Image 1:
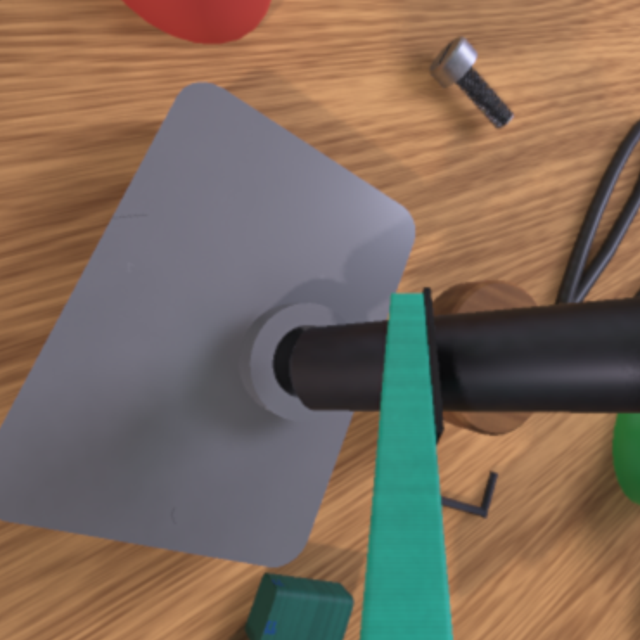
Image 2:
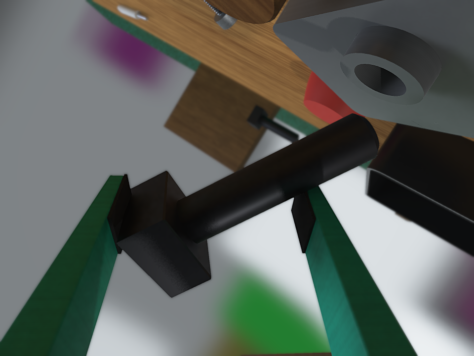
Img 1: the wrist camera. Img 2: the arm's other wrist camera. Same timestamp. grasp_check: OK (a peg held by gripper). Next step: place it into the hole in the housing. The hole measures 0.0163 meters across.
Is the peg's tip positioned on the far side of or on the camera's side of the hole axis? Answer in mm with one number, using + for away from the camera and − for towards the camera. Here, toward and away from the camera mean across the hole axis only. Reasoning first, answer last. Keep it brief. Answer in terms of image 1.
Image 1: leading end at (308, 368), hole at (307, 361)
Image 2: leading end at (368, 133), hole at (379, 80)
Let g be the gap along the axis, d the offset away from image 1's camera, and s the offset downward in image 1
s ≈ 1.3 mm
In image 1 it looks 0.3 mm out along the axis: 0.42 g + 0.91 d - 0.01 s = 0.3
In image 2 it looks 14.1 mm out along the axis: 0.92 g - 0.22 d - 0.32 s = 14.1
Solving: g = 14.3 mm, d = -6.2 mm
=> -6.2
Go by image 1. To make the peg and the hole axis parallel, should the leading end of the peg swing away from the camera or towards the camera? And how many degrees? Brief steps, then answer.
If it were straight, the peg would be seen about 25° from end-on
It's seen about 55° from end-on
Its back end leans 55 - 25 = 30° away from the camera, so its leading end points towards the camera
=> 30° away
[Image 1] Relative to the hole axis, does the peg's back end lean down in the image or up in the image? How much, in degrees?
13° up
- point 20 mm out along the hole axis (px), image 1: (352, 371)
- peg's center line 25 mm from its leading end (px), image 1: (433, 363)
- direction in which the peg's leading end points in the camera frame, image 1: [-0.87, 0.11, 0.47]
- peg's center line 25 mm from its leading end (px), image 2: (293, 169)
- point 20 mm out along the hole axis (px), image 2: (341, 138)
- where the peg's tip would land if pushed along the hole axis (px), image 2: (395, 92)
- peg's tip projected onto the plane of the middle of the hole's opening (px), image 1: (280, 361)
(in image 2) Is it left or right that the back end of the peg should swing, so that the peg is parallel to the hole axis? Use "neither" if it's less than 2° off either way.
right
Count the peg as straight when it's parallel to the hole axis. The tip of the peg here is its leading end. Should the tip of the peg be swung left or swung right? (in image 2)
It should be swung left.
